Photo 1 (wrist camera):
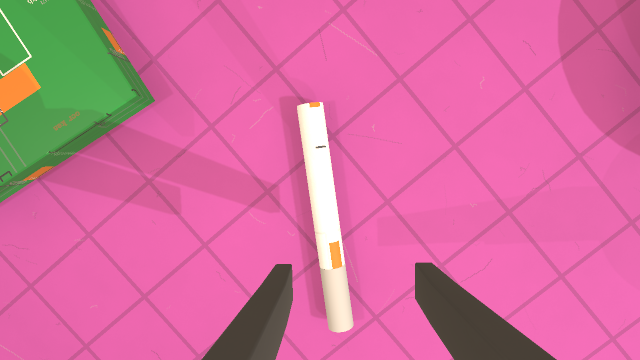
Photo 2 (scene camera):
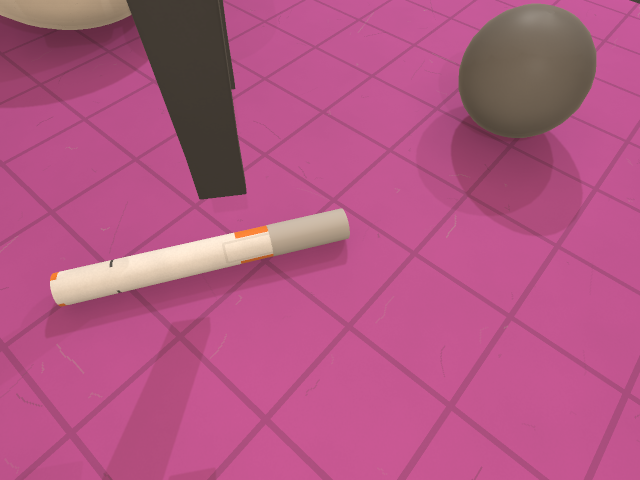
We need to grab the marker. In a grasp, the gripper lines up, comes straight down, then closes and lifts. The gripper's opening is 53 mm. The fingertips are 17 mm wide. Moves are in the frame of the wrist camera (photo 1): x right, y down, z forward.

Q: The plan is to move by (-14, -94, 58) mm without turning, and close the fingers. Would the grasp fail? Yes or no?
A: No

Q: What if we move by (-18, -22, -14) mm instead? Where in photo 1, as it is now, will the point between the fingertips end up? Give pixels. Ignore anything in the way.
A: (310, 237)
